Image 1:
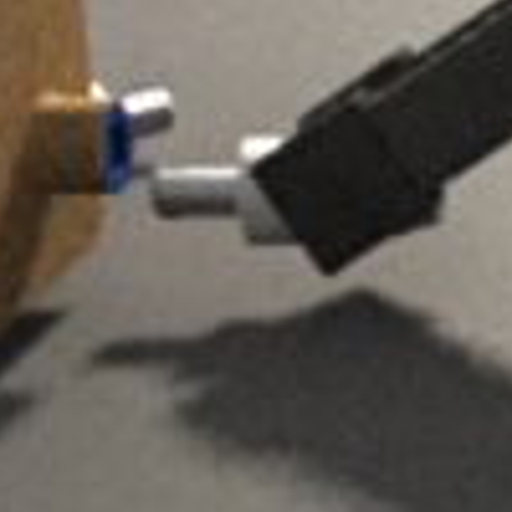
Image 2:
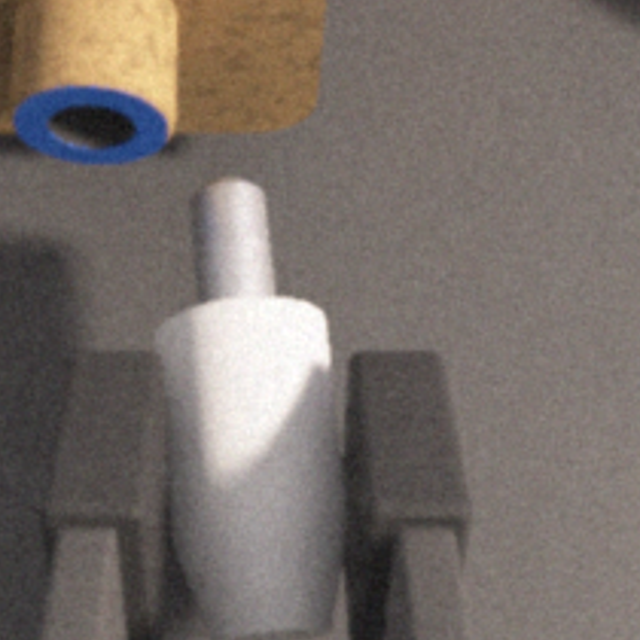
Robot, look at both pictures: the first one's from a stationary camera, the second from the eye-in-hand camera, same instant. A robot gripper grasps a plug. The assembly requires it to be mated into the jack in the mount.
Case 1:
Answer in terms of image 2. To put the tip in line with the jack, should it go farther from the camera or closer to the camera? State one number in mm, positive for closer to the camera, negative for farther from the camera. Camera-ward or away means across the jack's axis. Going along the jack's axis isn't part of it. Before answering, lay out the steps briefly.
Image 2: tip at (225, 190), jack at (92, 127)
Image 1: tip at (154, 195), jack at (118, 145)
Let g be the gap along the axis, d the offset away from image 2's camera, and s the offset to the right in image 2
s ≈ 9.4 mm
In image 2 it looks 3.8 mm out along the axis: 0.87 g + 0.49 d - 0.03 s = 3.8
In image 1 it looks 5.6 mm across the axis (down is positive): 0.98 d - 0.21 s = 5.6
Solving: g = 0.3 mm, d = 7.7 mm
So: +7.7

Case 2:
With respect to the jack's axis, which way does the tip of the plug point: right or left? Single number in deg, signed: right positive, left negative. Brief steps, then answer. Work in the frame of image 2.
Tip at (225, 190)
30 mm back along its center line: (268, 597)
If it were straight, that would be at (221, 599)
The difference has a component of 46.2 px right
At about 15.01 px/mm, that's 46.2 / 15.01 = 3.1 mm
Its rear end leans asin(3.1 / 30) = 6° that way, so its tip points left
So: -6

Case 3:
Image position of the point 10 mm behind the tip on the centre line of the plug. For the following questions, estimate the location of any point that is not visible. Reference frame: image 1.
(241, 193)

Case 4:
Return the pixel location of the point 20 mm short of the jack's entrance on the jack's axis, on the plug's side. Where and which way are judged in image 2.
(80, 413)

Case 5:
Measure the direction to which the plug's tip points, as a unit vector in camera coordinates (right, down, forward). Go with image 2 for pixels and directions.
[-0.10, -0.96, 0.28]

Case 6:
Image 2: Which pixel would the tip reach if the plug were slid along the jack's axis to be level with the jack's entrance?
(225, 185)

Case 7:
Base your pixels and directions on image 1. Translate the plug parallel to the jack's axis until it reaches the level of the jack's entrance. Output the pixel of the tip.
(151, 195)

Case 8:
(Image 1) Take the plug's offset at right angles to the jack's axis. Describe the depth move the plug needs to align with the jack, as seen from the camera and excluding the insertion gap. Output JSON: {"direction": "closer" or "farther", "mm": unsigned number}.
{"direction": "closer", "mm": 10.8}

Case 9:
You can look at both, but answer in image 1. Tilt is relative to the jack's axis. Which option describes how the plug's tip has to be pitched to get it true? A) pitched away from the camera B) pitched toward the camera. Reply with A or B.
A

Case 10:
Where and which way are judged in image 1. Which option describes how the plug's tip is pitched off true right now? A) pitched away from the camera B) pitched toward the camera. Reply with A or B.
B

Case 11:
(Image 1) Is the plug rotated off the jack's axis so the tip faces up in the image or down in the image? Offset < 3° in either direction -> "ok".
ok
